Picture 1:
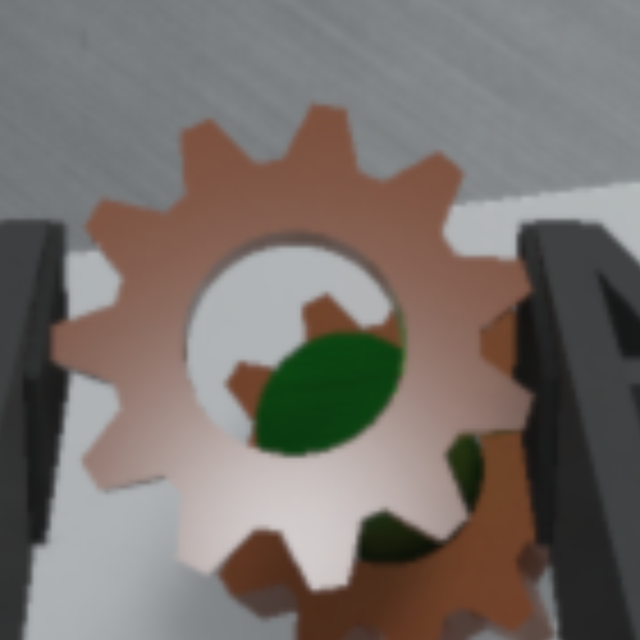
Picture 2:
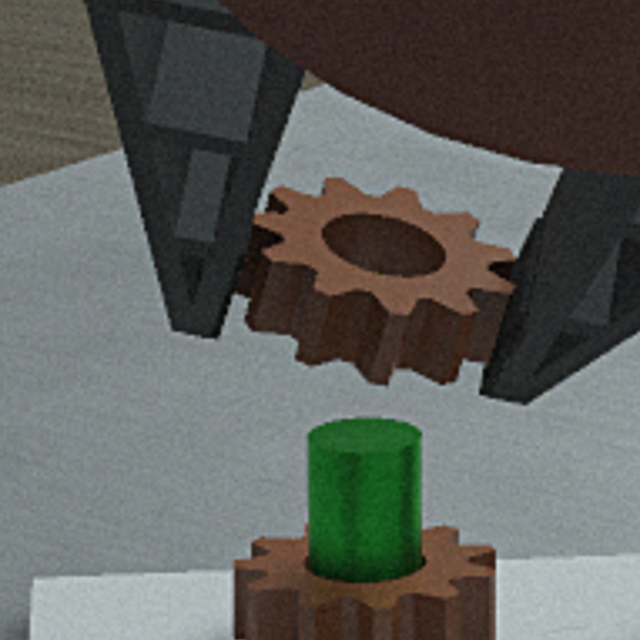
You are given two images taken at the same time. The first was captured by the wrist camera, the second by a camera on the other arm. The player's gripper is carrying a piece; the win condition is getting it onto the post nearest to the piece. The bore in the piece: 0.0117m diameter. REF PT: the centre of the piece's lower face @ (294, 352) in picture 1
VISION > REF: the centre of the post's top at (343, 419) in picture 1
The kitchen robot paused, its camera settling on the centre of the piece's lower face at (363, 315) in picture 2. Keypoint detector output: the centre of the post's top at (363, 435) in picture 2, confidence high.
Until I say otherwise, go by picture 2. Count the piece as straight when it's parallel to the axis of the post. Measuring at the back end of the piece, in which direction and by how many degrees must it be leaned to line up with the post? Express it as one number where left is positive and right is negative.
+14.4°

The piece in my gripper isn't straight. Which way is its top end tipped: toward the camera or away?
Toward the camera.

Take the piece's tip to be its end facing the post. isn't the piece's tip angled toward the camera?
no

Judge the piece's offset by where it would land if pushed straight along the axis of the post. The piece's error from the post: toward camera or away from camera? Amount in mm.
Away from camera, 0.8 mm.

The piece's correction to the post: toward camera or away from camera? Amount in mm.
Toward camera, 0.8 mm.

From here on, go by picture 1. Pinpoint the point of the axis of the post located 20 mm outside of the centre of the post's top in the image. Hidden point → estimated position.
(252, 322)

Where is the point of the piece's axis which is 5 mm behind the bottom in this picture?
(294, 346)

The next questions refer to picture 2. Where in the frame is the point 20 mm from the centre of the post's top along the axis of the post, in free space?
(362, 229)

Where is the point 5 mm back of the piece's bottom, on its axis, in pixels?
(377, 268)

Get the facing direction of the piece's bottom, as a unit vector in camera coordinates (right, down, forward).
[-0.13, 0.78, 0.62]

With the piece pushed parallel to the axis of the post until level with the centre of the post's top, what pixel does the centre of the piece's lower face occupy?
(364, 432)

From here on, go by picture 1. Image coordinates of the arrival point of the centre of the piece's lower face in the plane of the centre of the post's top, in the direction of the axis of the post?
(344, 406)

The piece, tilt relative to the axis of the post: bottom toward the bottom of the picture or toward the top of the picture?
Up
